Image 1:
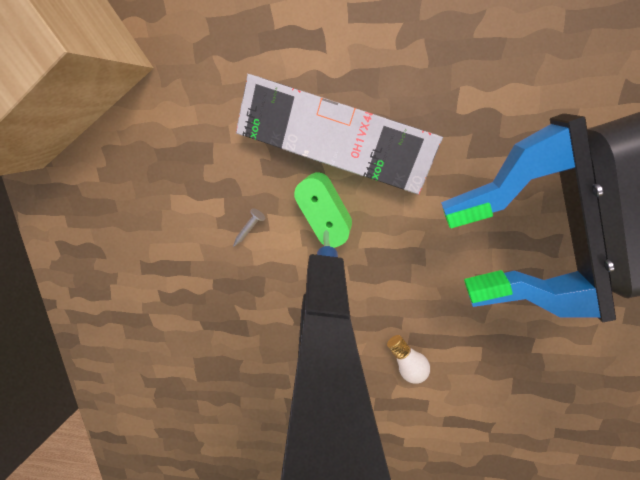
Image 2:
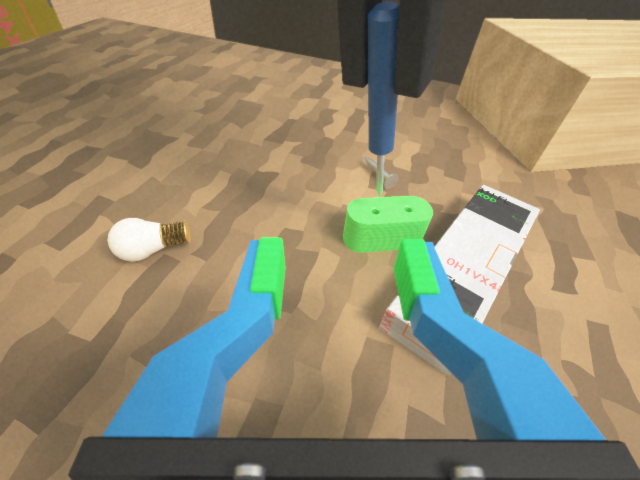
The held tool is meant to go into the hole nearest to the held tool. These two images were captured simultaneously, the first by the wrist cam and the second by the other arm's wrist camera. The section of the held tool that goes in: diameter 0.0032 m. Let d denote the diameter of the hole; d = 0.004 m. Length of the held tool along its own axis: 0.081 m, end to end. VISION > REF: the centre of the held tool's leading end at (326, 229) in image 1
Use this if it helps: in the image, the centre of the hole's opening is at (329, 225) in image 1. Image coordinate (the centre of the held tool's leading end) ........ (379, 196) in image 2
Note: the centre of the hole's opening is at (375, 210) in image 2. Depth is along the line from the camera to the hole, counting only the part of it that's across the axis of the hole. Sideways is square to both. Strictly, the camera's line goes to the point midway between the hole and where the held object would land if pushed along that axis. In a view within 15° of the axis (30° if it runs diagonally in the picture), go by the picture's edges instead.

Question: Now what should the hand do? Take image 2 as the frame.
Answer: Tilt the held tool's rear end 8° right and 9° to the far side, pivoting on its tip. Then guide it straight in.
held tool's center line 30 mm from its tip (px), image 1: (327, 255)
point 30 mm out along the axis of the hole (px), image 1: (320, 242)
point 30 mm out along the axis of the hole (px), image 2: (387, 160)
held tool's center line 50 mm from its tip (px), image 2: (382, 103)
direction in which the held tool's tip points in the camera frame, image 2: [0.12, 0.59, 0.80]
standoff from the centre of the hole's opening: 9 mm
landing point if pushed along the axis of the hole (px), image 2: (375, 210)
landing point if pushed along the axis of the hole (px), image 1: (328, 225)
